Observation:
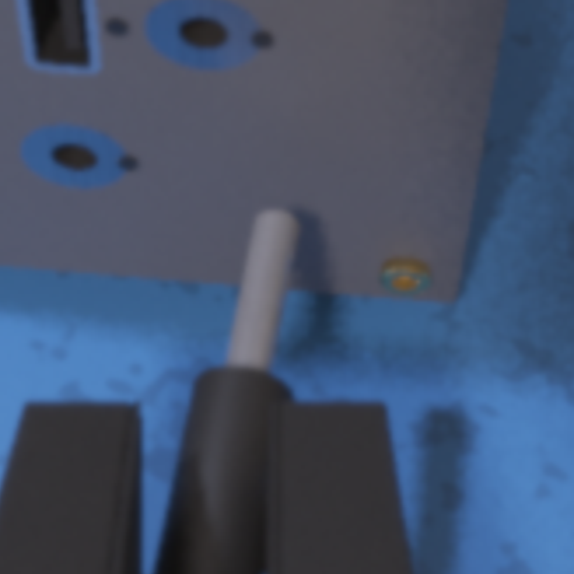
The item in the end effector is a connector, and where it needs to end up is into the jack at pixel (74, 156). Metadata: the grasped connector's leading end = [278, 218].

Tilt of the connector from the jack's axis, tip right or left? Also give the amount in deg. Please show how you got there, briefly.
Tip at [278, 218]
30 mm back along its center line: [218, 524]
If it were straight, that would be at [241, 532]
The difference has a component of 24.3 px left
At about 12.59 px/mm, that's 24.3 / 12.59 = 1.9 mm
Its tail end leans asin(1.9 / 30) = 4° that way, so its tip points right
So: 4° right
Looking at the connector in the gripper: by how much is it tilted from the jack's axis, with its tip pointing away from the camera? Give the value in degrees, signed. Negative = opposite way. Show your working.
If it were straight, the connector would be seen about 56° from end-on
It's seen about 55° from end-on
Its tail end leans 56 - 55 = 1° closer to the camera, so its tip points farther from the camera
So: 1
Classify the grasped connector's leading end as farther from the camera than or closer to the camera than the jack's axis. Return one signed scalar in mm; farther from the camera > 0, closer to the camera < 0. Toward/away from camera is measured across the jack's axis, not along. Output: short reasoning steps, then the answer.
Tip at [278, 218], jack at [74, 156]
Gap along the axis ≈ 7.0 mm
Pushed straight in, it lands at [285, 156]
Its miss has a component of 32.7 px closer to the camera
Scale that way ≈ 6.21 px/mm
Offset = 32.7 / 6.21 = 5.3 mm
So: -5.3
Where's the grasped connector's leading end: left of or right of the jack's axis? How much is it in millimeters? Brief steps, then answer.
Tip at [278, 218], jack at [74, 156]
Gap along the axis ≈ 7.0 mm
Pushed straight in, it lands at [285, 156]
Its miss has a component of 208.1 px right
Scale that way ≈ 10.82 px/mm
Offset = 208.1 / 10.82 = 19.2 mm
So: 19.2 mm right
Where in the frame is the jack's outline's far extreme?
[73, 170]
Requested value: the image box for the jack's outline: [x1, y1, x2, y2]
[51, 142, 98, 170]
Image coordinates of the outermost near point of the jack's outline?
[75, 143]
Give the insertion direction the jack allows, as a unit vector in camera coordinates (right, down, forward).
[0.05, -0.77, 0.64]
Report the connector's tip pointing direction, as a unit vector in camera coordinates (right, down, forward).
[0.11, -0.74, 0.66]
